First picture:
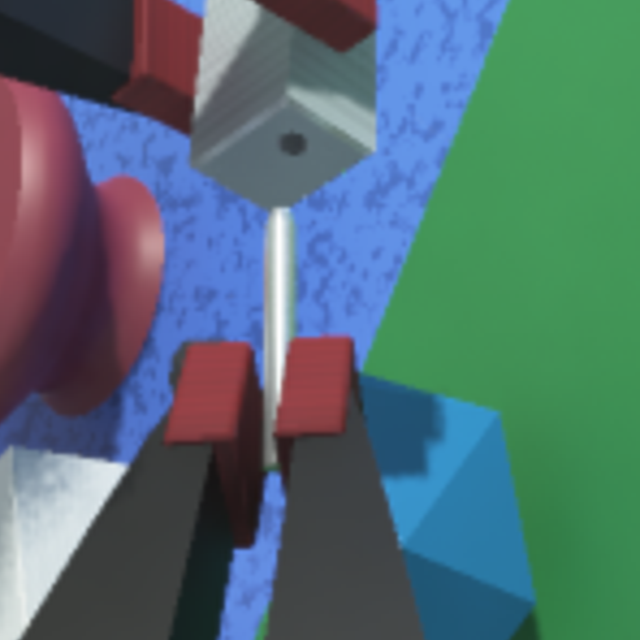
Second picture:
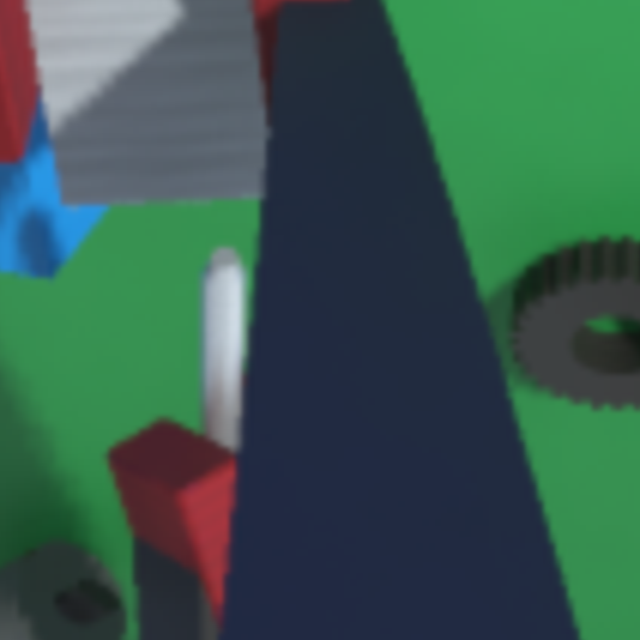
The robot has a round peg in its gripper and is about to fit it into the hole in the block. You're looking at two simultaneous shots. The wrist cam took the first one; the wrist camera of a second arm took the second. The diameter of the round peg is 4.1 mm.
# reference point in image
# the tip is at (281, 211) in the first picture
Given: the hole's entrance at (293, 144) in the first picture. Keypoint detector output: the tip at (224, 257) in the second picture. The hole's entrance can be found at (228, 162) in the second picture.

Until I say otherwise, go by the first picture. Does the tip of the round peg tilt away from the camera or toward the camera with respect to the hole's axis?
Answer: Toward
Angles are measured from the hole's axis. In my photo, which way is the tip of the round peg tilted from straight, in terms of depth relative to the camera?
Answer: Toward the camera
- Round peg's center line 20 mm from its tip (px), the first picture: (280, 355)
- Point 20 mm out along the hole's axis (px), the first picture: (286, 263)
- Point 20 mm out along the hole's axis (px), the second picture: (248, 329)
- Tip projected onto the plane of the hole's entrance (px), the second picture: (212, 164)
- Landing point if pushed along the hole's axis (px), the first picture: (284, 148)
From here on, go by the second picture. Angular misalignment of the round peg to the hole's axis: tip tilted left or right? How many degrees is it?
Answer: Right, 5 deg
